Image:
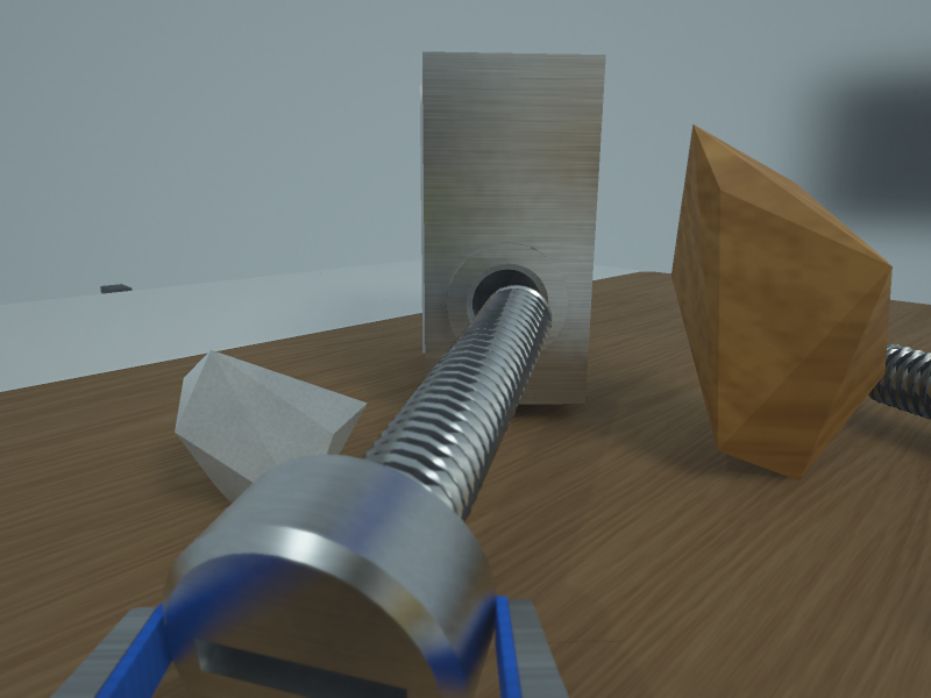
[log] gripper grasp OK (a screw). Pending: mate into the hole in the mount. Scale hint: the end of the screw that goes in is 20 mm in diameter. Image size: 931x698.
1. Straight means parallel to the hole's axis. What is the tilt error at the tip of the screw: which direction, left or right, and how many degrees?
Right, 19°
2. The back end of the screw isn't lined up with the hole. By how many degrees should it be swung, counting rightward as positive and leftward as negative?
+19°
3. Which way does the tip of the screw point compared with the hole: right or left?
Right
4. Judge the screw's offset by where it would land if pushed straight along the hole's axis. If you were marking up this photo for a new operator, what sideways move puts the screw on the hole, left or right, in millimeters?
Left, 1.0 mm
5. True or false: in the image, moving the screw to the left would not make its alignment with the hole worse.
True
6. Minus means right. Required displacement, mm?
1.0 mm
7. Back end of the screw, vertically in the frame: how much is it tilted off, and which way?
7°, down
